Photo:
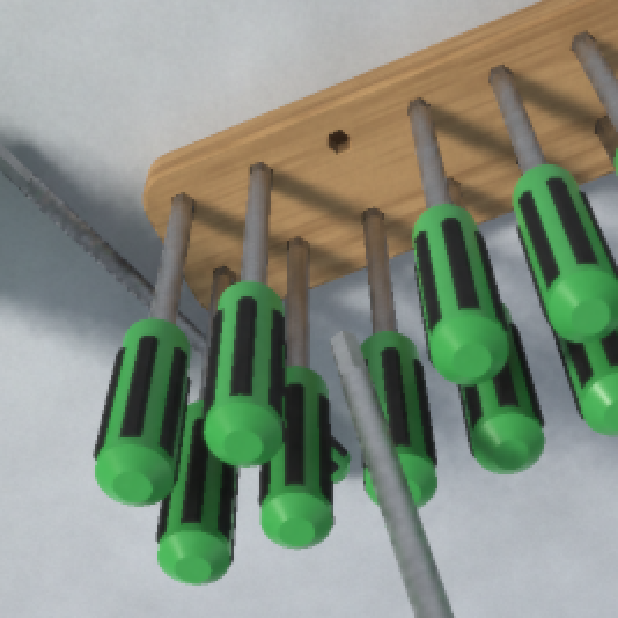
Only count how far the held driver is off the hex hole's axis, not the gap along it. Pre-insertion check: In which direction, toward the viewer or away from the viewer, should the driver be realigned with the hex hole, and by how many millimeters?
Away from the viewer, 1.1 mm
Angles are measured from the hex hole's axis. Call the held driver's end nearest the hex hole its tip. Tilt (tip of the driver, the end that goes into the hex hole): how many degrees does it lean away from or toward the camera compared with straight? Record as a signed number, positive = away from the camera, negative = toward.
-6°
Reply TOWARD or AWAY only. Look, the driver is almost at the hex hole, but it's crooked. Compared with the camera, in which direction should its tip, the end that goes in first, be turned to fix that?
AWAY
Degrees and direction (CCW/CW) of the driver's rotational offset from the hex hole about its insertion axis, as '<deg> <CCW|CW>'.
13 CCW
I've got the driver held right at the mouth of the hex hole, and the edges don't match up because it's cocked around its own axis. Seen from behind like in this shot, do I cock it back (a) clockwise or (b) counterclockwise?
a
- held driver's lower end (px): (343, 342)
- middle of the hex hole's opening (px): (339, 142)
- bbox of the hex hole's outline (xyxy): [328, 130, 350, 153]
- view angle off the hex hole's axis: 20°
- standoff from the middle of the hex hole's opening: 88.8 mm
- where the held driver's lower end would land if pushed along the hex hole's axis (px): (332, 137)
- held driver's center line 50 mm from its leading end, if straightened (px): (353, 536)
